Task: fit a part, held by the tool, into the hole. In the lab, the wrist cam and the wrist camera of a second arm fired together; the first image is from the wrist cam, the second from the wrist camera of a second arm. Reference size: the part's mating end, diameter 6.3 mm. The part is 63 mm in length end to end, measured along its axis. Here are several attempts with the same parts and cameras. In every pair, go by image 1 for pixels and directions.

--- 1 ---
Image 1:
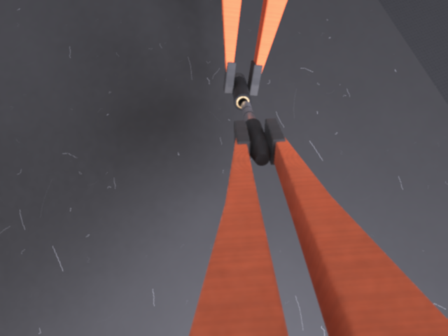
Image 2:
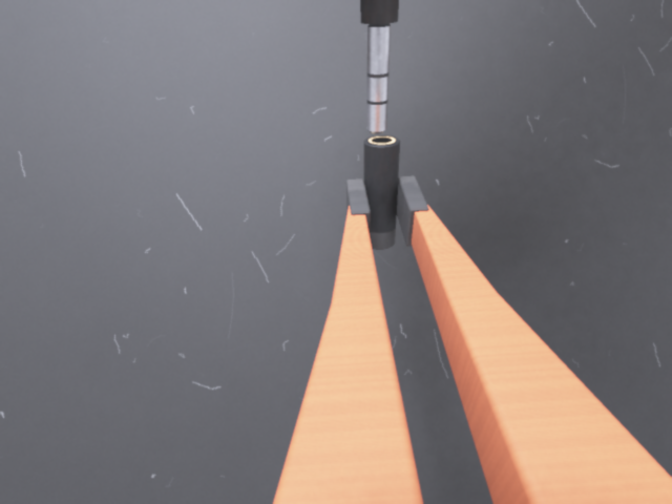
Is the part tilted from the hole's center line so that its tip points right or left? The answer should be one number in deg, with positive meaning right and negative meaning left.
-1.5
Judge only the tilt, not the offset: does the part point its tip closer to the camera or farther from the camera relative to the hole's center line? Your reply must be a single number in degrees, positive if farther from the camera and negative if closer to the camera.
3.5
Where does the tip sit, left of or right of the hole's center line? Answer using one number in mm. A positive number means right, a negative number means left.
1.5
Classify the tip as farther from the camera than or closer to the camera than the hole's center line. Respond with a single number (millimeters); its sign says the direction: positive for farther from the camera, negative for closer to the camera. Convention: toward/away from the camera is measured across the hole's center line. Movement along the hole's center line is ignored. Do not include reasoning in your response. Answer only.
0.9

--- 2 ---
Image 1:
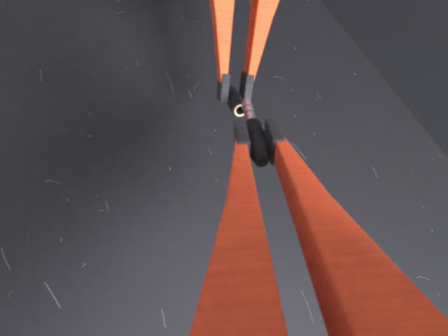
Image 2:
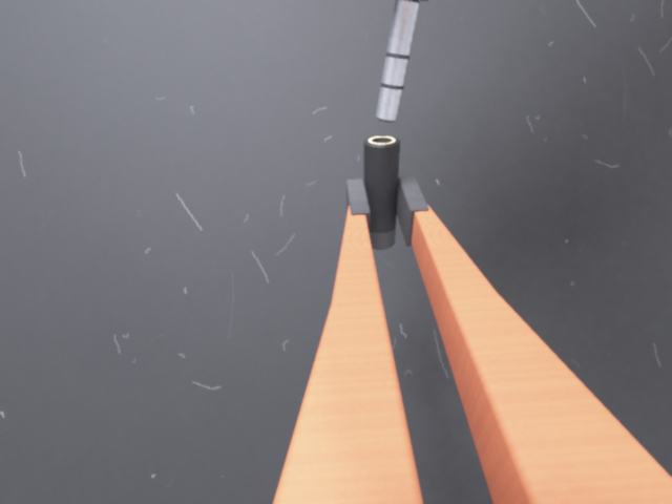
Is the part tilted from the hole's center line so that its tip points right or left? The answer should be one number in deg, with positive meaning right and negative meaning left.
9.7
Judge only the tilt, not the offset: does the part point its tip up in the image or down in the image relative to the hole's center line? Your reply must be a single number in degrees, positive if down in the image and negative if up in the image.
-1.1
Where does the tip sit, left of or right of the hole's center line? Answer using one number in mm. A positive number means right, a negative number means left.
1.3
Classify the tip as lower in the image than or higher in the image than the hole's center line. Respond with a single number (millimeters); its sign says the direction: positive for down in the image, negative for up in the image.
-8.9

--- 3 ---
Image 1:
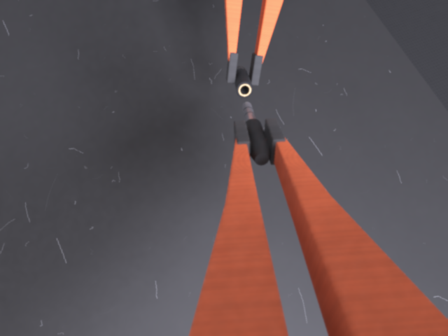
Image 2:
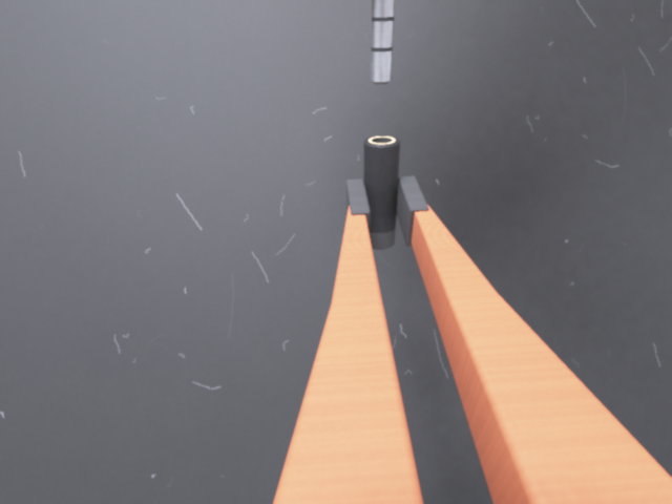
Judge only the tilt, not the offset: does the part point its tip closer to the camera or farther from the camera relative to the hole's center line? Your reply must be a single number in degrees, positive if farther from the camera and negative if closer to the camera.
1.4
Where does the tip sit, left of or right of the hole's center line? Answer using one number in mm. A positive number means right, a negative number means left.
-1.8
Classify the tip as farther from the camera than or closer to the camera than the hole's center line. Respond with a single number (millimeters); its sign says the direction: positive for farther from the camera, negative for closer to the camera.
4.1
